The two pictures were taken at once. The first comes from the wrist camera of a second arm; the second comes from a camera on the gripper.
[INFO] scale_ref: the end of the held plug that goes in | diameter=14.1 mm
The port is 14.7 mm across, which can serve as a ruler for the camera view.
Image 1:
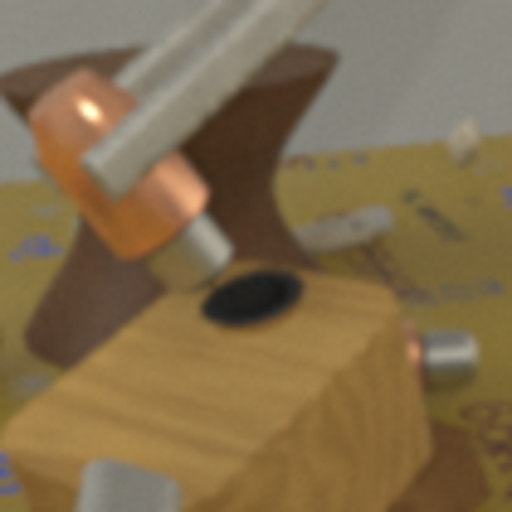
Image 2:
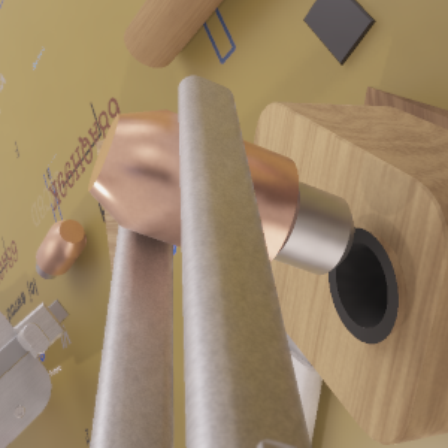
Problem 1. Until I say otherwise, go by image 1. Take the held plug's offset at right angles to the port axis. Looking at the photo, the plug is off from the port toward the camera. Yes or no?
No
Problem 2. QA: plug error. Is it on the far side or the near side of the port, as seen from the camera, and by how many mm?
Far side, 4 mm
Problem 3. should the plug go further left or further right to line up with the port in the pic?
further right
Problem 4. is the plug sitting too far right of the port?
no
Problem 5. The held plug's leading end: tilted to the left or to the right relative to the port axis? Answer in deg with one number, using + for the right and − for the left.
21
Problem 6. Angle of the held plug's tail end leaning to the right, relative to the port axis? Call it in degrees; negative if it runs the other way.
-21
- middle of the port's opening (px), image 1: x=252, y=297
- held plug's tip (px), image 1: x=206, y=275
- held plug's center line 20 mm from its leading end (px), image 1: x=141, y=196
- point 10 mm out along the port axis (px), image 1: x=239, y=251
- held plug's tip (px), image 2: x=338, y=238
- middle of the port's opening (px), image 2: x=360, y=284
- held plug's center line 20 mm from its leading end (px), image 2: x=236, y=201
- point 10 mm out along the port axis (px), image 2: x=312, y=288
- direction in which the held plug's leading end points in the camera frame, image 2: [0.91, 0.37, 0.19]
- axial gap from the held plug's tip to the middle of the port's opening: 5 mm
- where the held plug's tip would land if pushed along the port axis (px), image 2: x=360, y=237
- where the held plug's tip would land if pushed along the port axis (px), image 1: x=212, y=296
